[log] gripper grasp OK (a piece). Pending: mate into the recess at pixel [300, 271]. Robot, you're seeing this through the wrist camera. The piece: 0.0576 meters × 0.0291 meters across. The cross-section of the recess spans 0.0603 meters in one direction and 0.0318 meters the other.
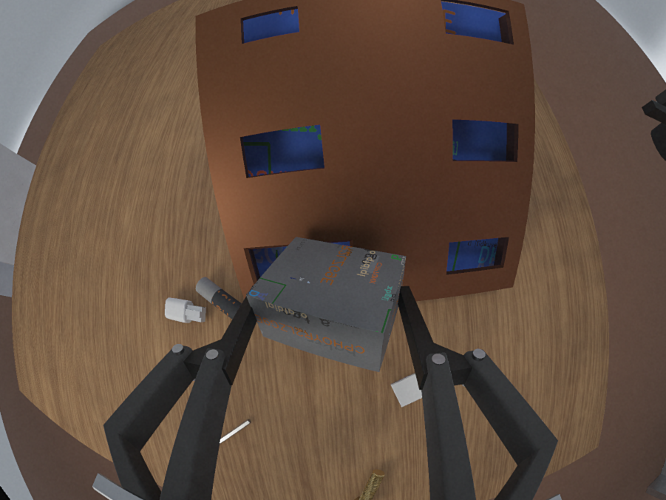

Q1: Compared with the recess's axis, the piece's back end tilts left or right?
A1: Left

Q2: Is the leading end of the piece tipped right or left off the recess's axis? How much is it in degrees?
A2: 17° right

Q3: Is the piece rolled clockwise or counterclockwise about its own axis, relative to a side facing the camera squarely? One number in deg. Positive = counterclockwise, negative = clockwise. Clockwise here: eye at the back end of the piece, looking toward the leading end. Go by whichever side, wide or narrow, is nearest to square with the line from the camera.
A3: 22

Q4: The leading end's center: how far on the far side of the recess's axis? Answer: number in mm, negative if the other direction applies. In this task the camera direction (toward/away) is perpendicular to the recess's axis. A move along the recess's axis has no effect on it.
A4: -14.8

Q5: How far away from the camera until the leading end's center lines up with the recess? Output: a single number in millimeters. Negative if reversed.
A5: 14.8

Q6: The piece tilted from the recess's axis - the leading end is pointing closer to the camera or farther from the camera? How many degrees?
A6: 13° closer

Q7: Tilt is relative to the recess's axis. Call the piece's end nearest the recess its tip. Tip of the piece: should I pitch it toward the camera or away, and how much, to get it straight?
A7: Away, 13°

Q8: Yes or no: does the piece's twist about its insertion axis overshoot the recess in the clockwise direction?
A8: Yes

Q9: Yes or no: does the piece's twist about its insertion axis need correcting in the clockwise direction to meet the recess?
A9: No
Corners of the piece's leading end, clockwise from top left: (295, 236), (406, 255), (400, 299), (303, 278)
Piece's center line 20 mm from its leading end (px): (334, 294)
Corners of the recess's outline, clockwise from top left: (247, 250), (349, 243), (353, 290), (259, 295)
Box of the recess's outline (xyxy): [247, 243, 353, 295]
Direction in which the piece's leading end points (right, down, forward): [0.32, -0.53, 0.78]
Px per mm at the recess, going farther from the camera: 1.4
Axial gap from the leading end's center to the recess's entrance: 13.8 mm
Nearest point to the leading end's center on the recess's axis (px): (297, 284)
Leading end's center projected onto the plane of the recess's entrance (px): (348, 256)
